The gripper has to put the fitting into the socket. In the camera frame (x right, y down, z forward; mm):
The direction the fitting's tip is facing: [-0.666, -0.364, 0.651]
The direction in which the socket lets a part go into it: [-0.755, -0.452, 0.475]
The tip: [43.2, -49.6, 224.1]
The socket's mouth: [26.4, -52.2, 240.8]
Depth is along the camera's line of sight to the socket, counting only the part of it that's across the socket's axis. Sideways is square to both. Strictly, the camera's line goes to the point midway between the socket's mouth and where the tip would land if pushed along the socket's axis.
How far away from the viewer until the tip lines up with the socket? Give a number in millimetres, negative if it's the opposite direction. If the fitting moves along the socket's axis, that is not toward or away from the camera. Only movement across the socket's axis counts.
5.1
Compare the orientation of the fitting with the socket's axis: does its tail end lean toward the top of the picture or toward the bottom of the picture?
Up
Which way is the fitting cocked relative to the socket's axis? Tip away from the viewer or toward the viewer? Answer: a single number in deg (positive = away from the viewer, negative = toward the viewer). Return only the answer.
11
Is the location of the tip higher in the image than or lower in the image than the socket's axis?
Higher
